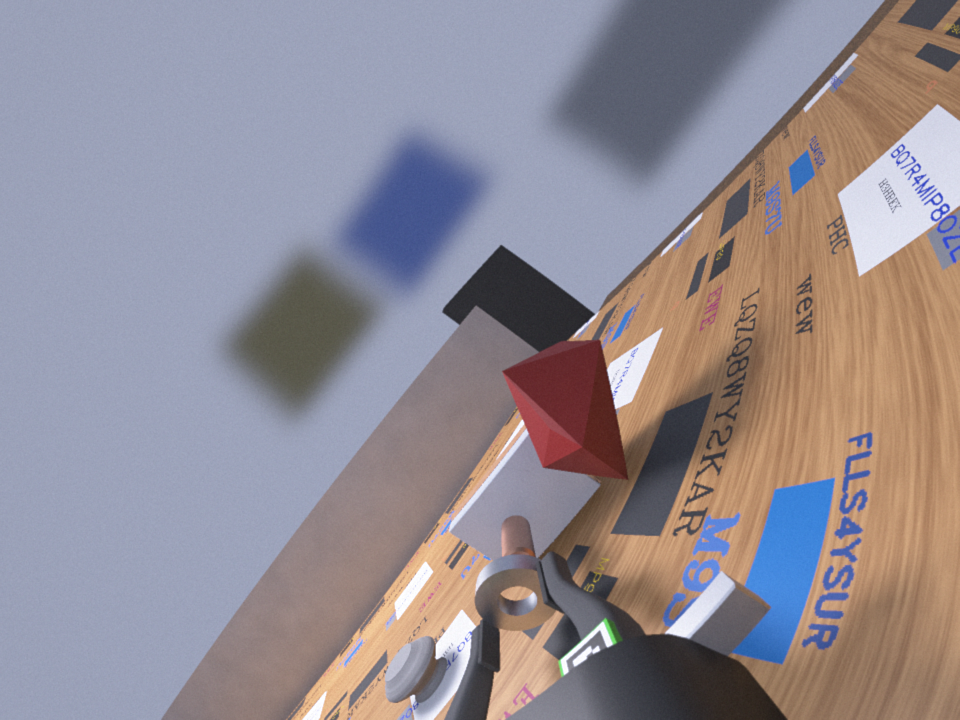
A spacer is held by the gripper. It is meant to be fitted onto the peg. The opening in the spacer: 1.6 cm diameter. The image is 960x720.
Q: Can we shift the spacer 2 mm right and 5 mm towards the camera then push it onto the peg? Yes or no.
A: Yes. It's already straight, so go ahead.

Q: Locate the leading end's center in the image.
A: (516,586)

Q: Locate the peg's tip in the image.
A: (519,563)

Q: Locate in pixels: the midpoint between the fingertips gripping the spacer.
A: (516,597)

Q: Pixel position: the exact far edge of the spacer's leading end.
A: (519,615)

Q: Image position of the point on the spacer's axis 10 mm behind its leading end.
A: (517,600)

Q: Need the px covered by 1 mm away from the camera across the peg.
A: 1.8

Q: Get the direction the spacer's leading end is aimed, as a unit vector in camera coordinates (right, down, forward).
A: [0.06, -0.05, 1.00]

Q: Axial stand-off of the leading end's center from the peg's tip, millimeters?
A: 11 mm

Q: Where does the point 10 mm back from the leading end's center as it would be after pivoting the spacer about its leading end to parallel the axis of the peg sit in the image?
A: (517,599)

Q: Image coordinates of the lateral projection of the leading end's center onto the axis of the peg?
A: (520,576)

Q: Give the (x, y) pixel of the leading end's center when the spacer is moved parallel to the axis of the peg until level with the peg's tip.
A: (515,572)
